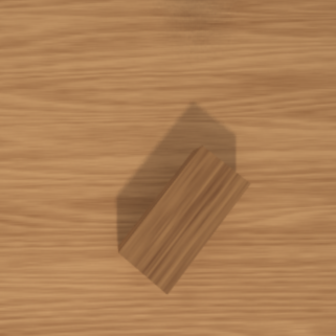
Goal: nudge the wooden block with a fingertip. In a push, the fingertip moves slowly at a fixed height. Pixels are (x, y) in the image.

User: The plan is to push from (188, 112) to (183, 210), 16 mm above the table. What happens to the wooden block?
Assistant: It slides, and turns clockwise by about 25° (seen from above).
